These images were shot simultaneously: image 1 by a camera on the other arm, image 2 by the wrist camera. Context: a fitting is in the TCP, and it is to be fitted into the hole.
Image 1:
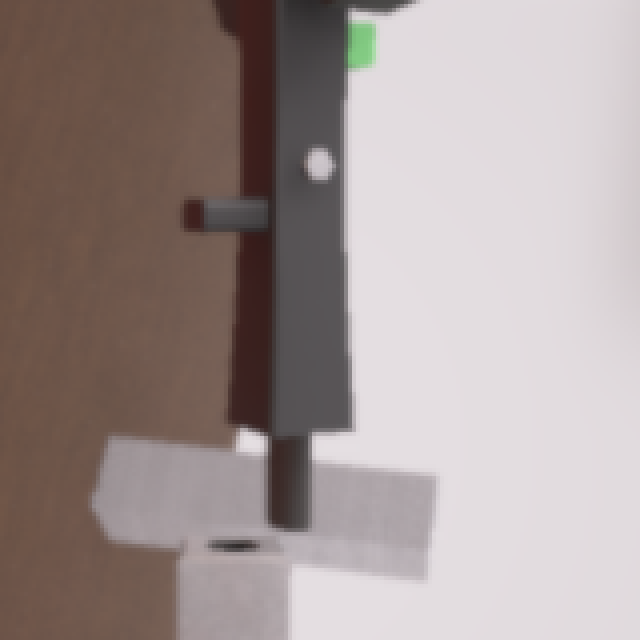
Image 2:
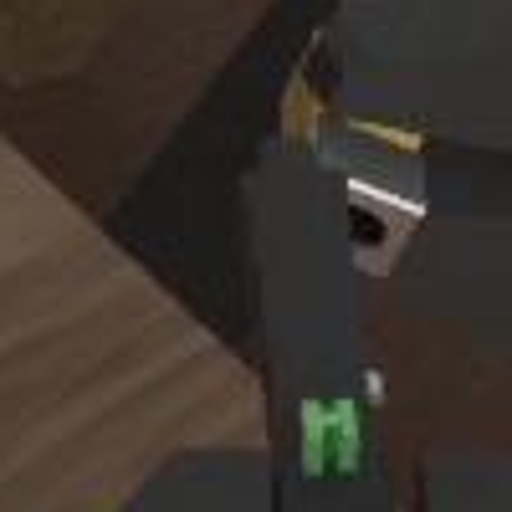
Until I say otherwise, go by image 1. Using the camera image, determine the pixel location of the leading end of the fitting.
(288, 525)

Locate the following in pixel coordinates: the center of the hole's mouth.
(232, 545)

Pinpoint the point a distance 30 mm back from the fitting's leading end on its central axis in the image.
(292, 106)

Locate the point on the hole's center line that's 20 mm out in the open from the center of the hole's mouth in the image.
(233, 248)

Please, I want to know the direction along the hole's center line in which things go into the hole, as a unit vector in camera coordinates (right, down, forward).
[0.00, 1.00, 0.06]

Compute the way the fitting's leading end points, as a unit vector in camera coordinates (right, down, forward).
[0.00, 0.99, 0.16]

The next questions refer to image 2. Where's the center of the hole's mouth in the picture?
(351, 226)

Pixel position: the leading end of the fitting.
(284, 151)

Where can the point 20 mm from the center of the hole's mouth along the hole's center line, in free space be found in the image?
(354, 398)

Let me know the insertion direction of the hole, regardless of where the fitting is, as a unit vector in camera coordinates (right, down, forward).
[0.01, -0.54, 0.84]

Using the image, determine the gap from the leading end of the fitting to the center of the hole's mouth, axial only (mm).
0.4 mm

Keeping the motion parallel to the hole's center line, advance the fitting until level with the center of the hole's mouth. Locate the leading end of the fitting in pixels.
(284, 148)

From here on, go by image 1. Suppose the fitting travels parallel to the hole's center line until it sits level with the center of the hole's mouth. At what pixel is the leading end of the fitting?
(288, 530)

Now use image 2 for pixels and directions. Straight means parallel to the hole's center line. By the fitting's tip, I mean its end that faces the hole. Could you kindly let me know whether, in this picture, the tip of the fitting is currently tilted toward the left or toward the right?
The tip is tilted toward the left.

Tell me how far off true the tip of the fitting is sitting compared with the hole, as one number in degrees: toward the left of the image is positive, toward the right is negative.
5°

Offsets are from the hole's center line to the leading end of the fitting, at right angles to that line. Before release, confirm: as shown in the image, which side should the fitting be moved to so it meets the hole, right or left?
Right

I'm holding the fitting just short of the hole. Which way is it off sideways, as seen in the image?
Left.

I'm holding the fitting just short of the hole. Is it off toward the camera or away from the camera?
It's off toward the camera.

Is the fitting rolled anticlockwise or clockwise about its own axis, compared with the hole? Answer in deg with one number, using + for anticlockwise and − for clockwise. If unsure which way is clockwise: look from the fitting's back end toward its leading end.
+24

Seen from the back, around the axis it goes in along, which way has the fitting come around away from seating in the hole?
Counterclockwise

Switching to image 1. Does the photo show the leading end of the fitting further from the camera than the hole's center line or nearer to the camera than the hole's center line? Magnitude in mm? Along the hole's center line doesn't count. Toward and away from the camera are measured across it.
further, 7.7 mm
